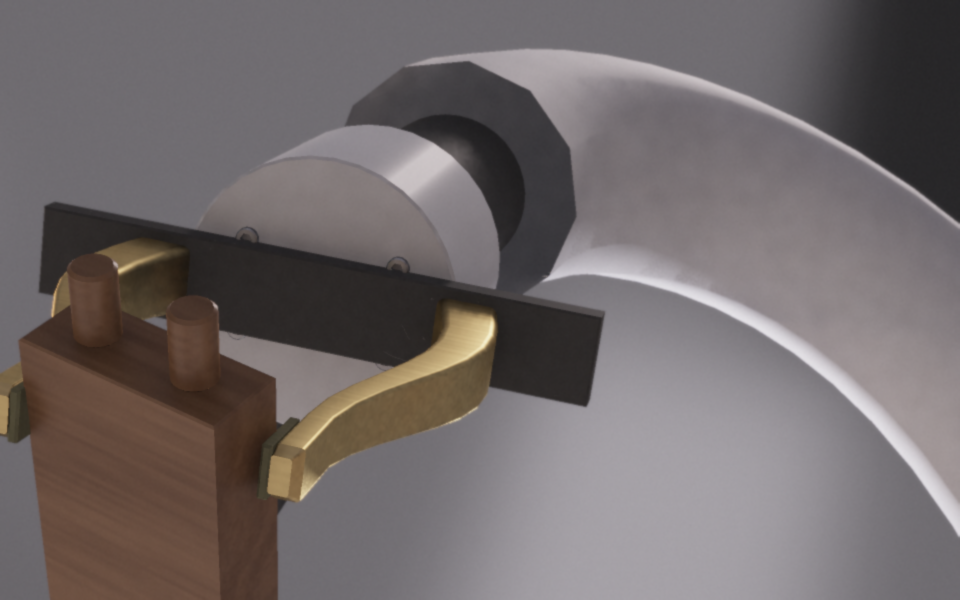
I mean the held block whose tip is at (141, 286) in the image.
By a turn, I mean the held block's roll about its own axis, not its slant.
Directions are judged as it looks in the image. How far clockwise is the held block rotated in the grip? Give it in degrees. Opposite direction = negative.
16.1

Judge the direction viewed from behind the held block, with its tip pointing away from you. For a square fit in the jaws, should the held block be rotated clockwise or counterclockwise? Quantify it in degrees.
clockwise, 16.1°

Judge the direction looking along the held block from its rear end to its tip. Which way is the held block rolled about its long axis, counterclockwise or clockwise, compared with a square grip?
counterclockwise

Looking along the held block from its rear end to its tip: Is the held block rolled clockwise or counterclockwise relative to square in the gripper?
counterclockwise
